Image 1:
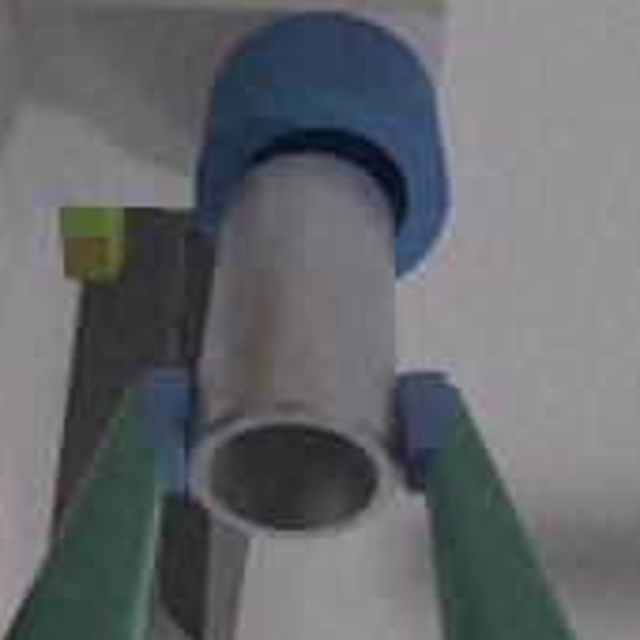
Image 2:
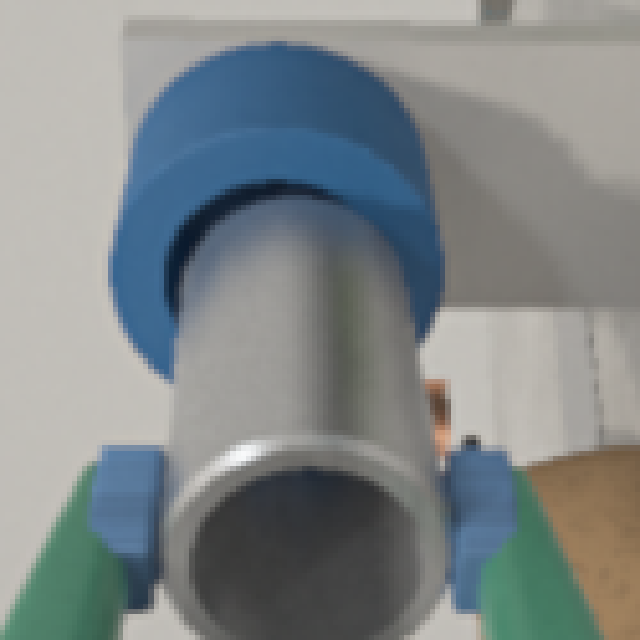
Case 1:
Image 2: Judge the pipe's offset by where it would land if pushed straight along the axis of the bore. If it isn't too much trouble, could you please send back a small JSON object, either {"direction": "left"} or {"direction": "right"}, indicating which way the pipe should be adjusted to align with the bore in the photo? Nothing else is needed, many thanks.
{"direction": "left"}
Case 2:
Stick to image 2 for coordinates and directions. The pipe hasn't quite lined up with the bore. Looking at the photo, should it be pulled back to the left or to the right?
It should be pulled back to the left.
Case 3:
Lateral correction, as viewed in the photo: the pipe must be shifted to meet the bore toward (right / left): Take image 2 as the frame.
Left
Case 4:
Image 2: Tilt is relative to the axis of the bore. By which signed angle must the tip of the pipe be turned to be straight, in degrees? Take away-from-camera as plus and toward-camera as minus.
-3.3°
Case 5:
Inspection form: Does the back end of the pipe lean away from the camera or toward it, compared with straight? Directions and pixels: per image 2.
The back end leans 3.3° toward the camera.
